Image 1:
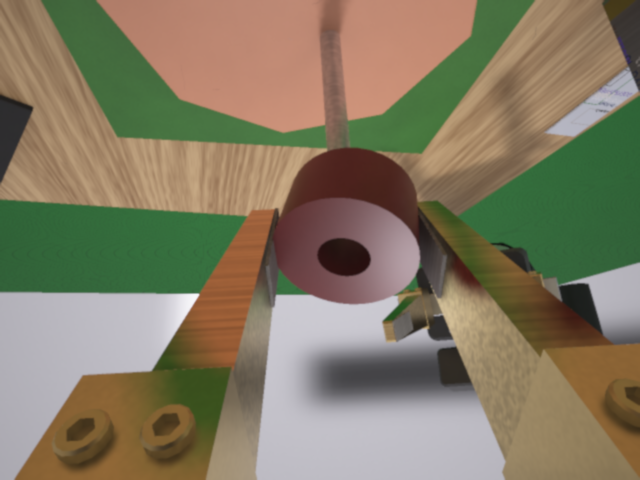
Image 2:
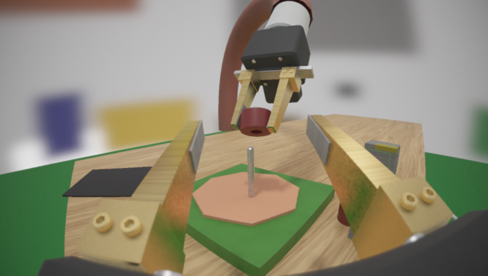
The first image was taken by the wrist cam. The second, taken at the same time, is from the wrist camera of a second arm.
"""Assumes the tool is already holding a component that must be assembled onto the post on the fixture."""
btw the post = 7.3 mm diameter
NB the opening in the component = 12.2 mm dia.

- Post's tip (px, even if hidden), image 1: x=340, y=175
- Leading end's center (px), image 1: x=352, y=203
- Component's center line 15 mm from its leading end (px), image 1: x=346, y=242
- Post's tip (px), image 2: x=250, y=147
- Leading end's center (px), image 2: x=256, y=131
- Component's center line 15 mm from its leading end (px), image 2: x=256, y=118
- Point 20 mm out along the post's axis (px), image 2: x=250, y=127
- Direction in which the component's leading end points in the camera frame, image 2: [-0.04, 0.95, -0.30]
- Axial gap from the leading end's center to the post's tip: 14 mm
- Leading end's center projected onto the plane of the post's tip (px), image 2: x=256, y=145
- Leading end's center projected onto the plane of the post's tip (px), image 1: x=348, y=157

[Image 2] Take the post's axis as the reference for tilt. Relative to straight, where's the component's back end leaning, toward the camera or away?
It's leaning away from the camera.

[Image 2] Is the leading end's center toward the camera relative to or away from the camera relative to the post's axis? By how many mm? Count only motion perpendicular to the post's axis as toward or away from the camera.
Away, 8 mm

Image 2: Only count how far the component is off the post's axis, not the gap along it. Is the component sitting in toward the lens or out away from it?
out

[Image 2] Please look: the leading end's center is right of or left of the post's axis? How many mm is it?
Right, 6 mm

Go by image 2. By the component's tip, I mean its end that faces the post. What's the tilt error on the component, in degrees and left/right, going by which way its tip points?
2° left

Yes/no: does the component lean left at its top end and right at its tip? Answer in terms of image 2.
no
